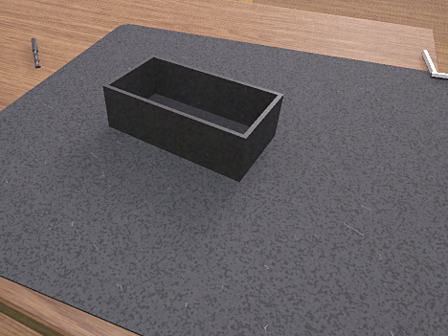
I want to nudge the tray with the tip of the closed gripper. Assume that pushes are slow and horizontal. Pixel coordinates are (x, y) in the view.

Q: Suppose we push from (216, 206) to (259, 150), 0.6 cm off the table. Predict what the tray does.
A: It slides, and turns counterclockwise by about 25° (seen from above).
